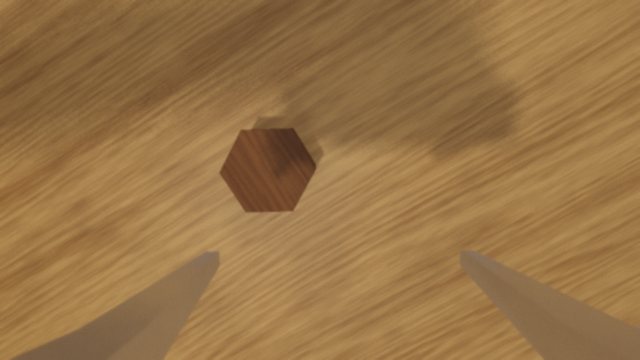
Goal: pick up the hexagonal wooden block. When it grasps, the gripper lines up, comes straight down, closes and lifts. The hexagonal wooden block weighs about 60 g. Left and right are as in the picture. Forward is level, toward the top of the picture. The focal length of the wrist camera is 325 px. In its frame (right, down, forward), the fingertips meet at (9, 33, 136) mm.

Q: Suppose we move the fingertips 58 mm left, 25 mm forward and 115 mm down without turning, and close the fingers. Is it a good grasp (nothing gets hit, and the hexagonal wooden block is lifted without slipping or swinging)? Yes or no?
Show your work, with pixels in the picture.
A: Open fingertips: (186, 165) and (320, 165)
Their height above the table: 11 mm
Way in: clear.
The fingers overlap it by 25 mm from their tips.
Width at the pads: 65 mm
Once gripped, the pads press on it head-on.
Weight: about 60 g
Center of mass: (271, 168), 1 mm horizontally from the middle of where it's gripped
The pads can hold that.
Answer: Yes

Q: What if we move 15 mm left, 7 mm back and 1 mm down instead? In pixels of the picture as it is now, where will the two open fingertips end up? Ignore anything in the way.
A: (186, 272) and (424, 271)

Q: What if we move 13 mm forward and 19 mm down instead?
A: (230, 214) and (444, 214)

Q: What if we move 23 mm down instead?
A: (233, 239) and (439, 238)

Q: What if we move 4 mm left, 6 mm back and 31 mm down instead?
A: (230, 244) and (426, 244)
